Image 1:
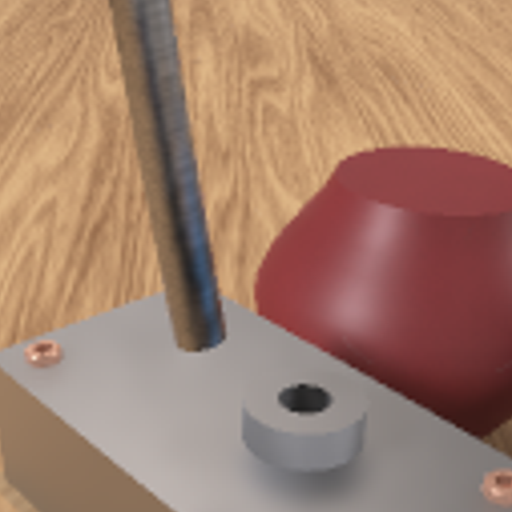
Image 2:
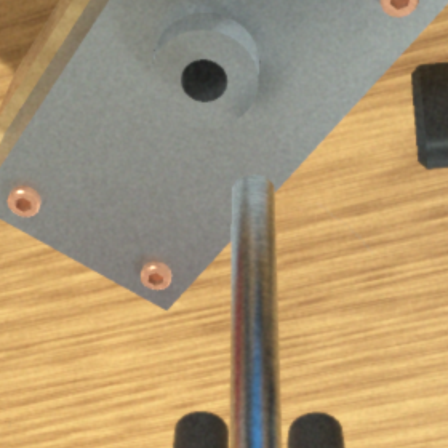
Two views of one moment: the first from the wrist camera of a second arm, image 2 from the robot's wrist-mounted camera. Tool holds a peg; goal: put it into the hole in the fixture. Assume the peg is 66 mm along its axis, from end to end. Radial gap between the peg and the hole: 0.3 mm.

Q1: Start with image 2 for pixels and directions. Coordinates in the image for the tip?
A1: (253, 190)

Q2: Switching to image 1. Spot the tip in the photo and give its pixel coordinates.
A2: (200, 338)

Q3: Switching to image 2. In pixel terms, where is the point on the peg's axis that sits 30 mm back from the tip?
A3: (255, 385)

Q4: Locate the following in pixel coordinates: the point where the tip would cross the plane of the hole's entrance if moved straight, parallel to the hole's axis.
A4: (255, 148)

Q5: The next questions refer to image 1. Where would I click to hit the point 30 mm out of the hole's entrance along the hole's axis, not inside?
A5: (318, 135)

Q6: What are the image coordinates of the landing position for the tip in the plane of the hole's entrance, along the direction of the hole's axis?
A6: (202, 418)

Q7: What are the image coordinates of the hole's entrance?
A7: (305, 399)

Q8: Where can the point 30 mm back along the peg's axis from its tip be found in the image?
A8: (147, 48)

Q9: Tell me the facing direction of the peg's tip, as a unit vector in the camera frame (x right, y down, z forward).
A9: [0.10, 0.81, 0.58]

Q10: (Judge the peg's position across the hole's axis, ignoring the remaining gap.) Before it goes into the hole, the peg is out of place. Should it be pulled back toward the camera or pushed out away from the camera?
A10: Pushed out

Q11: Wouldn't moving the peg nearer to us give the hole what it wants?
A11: No

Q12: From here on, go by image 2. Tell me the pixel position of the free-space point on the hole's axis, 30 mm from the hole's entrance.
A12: (185, 221)

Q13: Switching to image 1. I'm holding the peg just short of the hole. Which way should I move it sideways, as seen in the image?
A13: Right.

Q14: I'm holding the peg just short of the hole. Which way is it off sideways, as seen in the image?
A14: Left.

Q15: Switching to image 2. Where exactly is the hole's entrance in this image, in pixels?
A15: (204, 81)

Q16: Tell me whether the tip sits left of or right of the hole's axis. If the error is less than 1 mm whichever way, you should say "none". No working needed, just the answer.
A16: right

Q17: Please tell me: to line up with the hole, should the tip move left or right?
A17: left
